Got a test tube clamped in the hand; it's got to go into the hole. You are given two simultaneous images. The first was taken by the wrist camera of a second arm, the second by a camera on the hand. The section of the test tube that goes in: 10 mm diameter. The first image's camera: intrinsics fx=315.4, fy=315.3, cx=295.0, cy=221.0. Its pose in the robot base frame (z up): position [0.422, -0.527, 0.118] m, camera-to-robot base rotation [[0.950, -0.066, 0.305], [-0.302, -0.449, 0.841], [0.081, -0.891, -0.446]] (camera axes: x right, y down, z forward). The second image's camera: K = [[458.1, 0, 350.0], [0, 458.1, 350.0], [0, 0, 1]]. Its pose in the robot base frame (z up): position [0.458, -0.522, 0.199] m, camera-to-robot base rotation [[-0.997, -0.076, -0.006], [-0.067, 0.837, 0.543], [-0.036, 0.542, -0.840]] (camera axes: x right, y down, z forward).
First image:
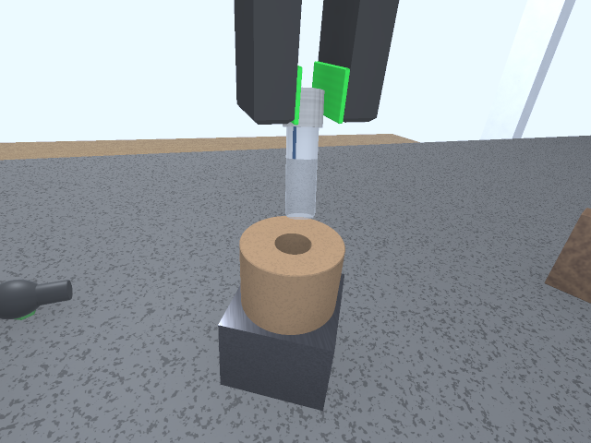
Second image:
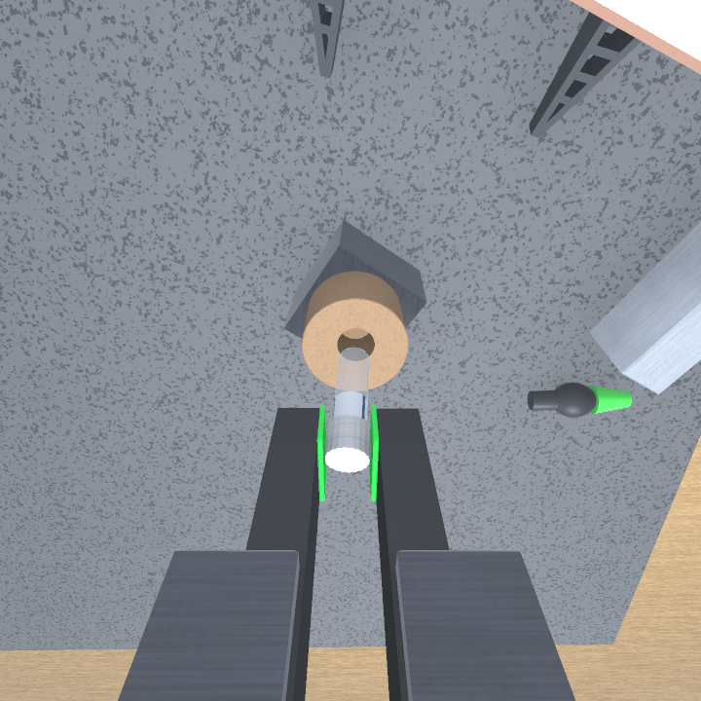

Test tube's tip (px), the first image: (300, 216)
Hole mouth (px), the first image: (293, 243)
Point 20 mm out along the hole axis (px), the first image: (297, 192)
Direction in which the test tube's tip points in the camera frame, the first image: [-0.03, 0.96, 0.26]
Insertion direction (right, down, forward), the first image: [-0.07, 0.86, 0.51]
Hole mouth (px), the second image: (355, 345)
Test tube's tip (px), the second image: (354, 356)
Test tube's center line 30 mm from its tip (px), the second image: (348, 432)
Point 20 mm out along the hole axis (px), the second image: (356, 375)
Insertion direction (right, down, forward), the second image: [0.00, -0.49, 0.87]
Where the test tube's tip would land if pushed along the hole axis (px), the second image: (353, 339)
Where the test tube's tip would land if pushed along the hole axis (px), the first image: (297, 246)
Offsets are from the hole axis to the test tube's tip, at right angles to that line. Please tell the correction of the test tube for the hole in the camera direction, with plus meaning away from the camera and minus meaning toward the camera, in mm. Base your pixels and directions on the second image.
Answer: +2 mm
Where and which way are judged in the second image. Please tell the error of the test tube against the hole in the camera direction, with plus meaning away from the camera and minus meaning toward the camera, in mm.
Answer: -2 mm
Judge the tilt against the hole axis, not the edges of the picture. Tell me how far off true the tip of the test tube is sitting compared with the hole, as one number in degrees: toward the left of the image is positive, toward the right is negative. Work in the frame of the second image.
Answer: -4°
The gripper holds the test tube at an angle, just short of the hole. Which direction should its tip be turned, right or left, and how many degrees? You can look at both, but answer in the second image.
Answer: Left, 4 degrees
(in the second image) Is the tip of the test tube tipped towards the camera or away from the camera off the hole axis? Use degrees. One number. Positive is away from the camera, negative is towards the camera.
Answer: -15
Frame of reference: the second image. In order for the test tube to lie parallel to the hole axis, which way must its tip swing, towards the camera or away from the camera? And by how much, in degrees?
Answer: Away, 15°
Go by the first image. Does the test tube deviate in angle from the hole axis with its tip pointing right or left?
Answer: Right
